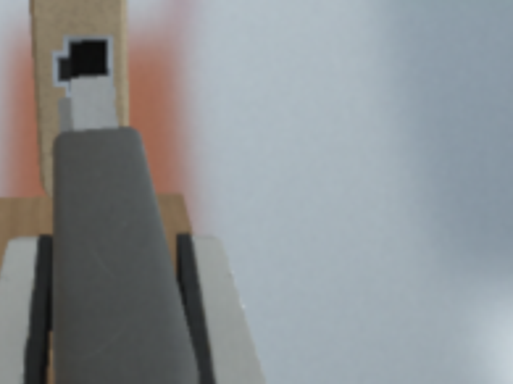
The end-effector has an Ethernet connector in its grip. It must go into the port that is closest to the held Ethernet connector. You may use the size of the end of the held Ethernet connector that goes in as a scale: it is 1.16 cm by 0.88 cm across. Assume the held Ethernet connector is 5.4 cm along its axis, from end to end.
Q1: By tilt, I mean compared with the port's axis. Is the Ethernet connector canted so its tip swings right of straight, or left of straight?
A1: Left
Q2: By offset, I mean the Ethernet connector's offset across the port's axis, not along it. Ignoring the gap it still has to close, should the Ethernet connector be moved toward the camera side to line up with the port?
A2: Yes
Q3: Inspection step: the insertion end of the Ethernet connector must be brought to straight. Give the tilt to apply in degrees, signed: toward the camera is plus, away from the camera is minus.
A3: 9°
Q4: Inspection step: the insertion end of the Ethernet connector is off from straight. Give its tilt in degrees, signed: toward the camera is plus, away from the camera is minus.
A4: -9°
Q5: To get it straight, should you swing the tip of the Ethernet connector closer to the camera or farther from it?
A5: closer
